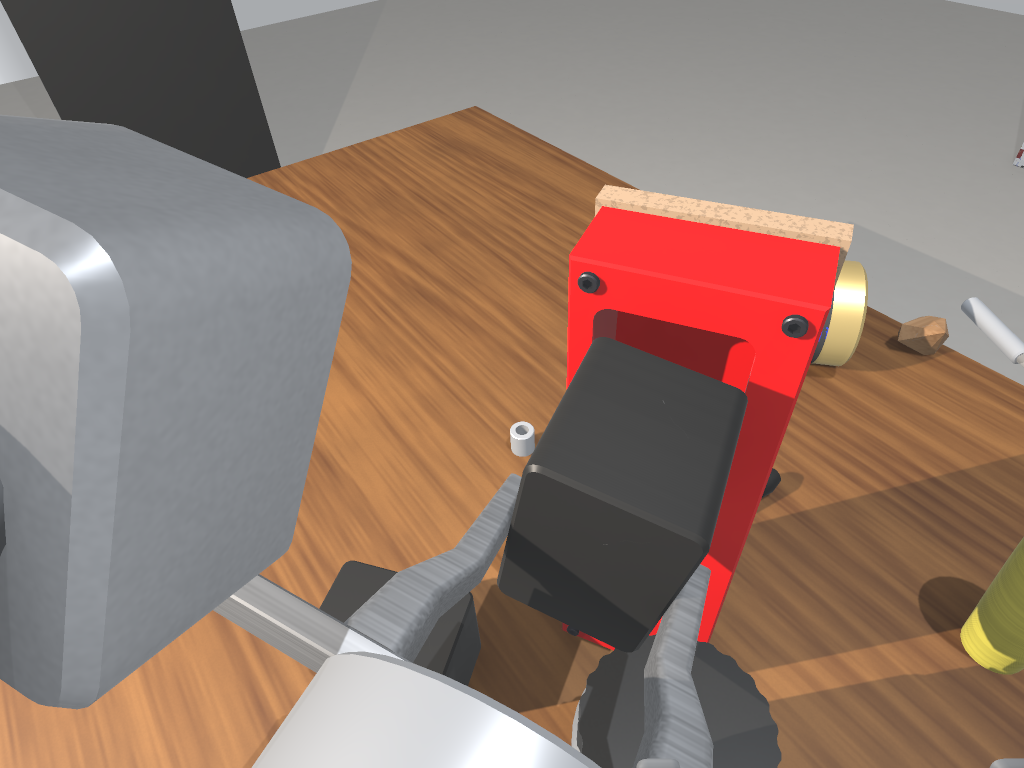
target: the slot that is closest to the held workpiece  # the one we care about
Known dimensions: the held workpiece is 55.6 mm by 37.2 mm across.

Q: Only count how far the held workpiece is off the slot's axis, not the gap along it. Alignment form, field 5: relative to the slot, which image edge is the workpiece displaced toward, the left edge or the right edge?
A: Left edge
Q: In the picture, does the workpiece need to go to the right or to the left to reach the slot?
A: It needs to go to the right.
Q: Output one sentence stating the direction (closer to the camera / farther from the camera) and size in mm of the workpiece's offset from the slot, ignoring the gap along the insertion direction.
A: The workpiece is 2.0 mm farther from the camera.
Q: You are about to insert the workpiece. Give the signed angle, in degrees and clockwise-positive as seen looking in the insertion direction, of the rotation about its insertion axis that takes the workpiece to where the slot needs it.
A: -10°
